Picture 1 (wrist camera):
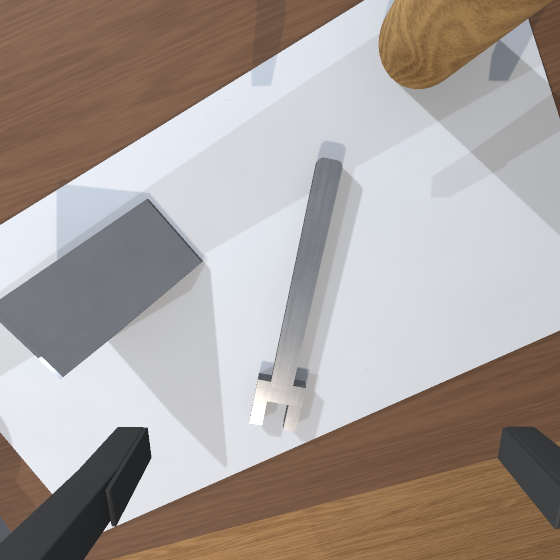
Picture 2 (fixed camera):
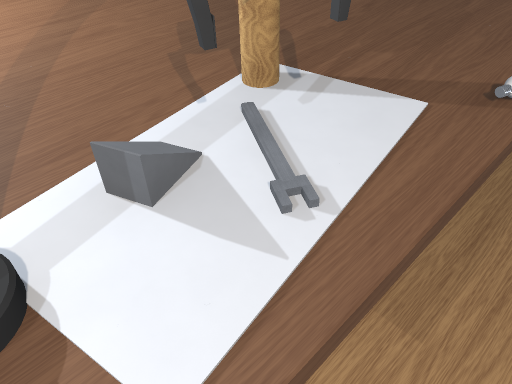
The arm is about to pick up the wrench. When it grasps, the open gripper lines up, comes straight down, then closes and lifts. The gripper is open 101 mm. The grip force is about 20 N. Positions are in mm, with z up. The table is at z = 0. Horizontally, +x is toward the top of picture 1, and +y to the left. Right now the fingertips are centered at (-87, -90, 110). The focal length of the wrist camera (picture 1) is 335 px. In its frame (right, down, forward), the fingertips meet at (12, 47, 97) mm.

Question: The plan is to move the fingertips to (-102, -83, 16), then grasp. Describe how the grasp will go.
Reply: The fingers miss it, and close on air.

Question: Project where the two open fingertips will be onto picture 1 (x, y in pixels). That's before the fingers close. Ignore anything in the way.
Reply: (203, 347) and (379, 346)

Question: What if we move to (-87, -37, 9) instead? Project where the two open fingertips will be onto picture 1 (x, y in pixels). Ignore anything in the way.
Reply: (128, 318) and (300, 317)

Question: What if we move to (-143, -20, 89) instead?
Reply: (10, 520) and (262, 521)
